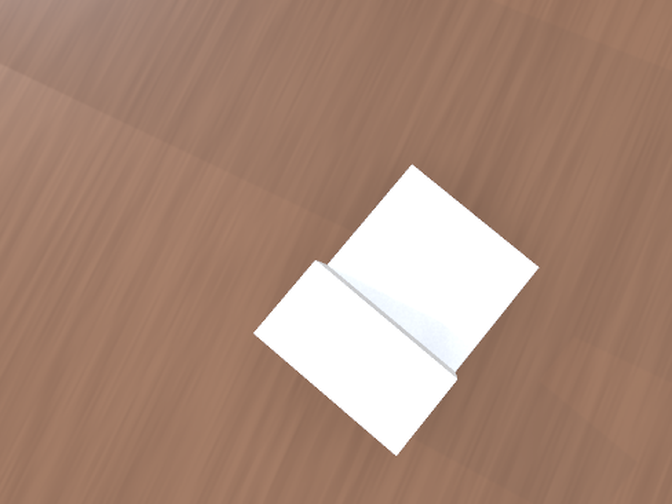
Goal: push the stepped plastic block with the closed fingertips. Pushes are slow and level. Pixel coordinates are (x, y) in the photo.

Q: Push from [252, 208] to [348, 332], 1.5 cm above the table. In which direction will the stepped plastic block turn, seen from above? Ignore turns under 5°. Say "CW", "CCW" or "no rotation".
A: CCW
